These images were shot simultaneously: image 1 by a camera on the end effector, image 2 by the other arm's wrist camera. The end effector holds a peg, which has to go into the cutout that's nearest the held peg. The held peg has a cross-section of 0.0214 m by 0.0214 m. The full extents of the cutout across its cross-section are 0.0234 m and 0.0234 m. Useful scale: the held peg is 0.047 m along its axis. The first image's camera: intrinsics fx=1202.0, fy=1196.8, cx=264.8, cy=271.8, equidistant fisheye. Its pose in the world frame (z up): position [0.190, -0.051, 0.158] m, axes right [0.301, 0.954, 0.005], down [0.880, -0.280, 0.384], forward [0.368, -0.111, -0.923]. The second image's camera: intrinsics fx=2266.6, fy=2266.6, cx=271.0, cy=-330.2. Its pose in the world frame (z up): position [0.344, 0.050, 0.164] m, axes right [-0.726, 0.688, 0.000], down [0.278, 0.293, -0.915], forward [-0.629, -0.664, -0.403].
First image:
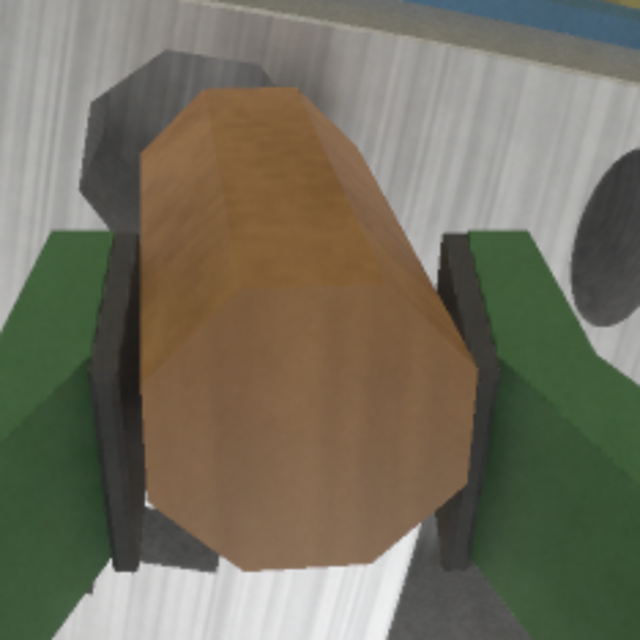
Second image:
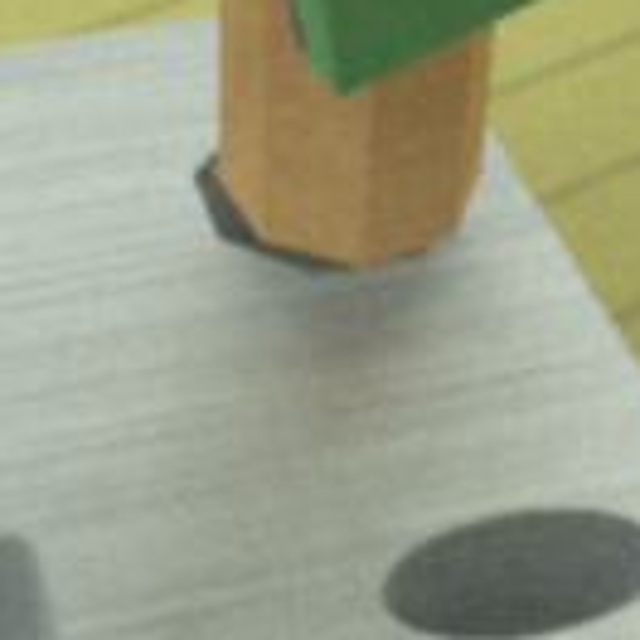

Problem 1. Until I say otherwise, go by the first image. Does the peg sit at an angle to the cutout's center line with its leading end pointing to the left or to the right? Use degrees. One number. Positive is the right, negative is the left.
-5.2
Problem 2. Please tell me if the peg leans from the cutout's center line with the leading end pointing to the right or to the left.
left
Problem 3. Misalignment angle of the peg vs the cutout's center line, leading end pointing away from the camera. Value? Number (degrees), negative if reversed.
-0.5
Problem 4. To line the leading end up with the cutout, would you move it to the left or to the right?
left
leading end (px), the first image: (250, 191)
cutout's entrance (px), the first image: (194, 164)
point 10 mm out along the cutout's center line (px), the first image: (189, 196)
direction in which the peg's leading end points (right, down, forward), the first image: [-0.09, -0.40, 0.91]
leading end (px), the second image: (349, 171)
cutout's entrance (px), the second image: (329, 184)
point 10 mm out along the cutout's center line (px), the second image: (331, 91)
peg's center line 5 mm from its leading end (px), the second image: (352, 127)
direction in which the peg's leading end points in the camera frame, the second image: [-0.02, 0.88, 0.48]
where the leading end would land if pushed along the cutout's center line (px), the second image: (349, 223)
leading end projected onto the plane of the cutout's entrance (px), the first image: (250, 174)
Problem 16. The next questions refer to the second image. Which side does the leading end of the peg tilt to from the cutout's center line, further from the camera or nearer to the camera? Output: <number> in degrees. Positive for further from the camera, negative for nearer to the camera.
5.0
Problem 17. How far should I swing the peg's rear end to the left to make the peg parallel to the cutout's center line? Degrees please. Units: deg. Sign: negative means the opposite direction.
1.5
